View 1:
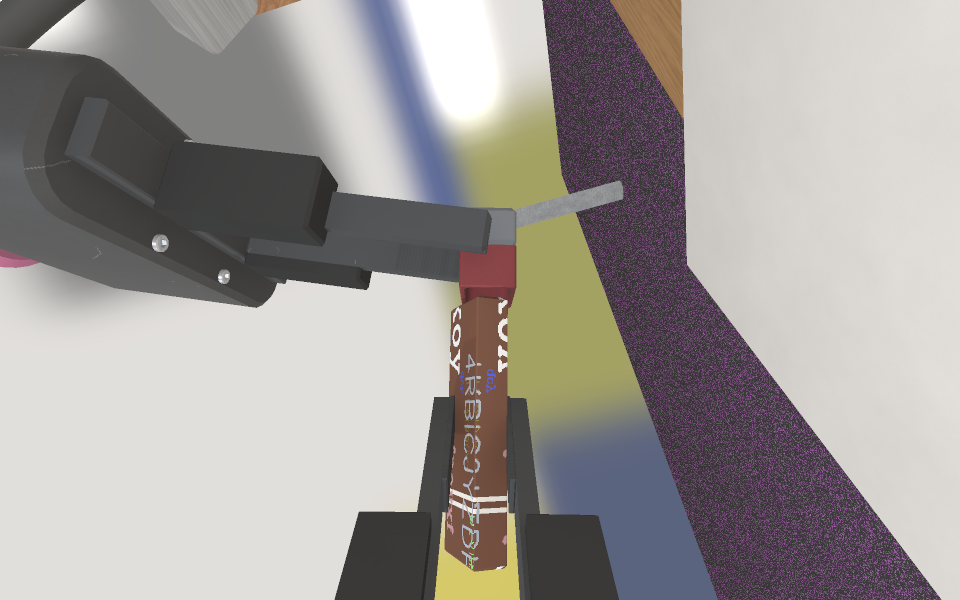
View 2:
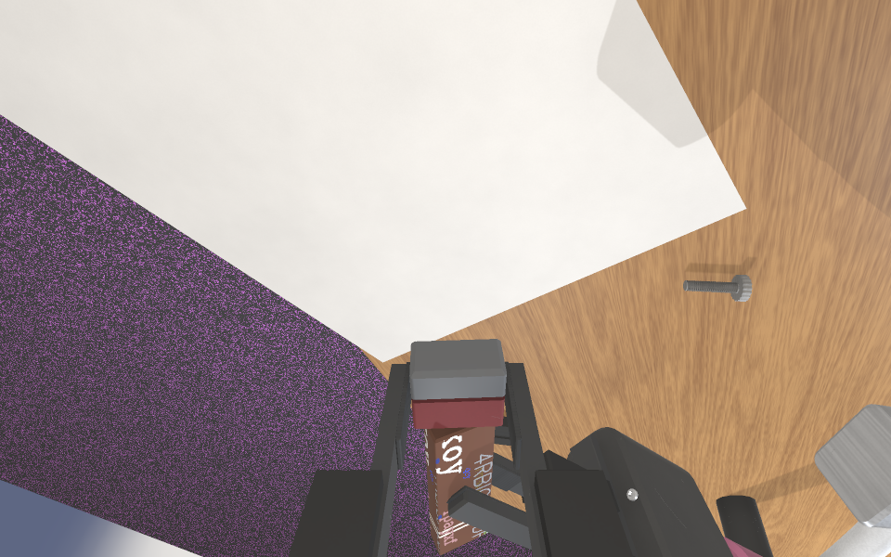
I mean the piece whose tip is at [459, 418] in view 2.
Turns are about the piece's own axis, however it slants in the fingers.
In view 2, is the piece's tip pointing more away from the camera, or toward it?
Toward
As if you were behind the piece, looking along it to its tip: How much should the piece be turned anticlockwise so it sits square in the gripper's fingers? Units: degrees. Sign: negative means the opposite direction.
+23
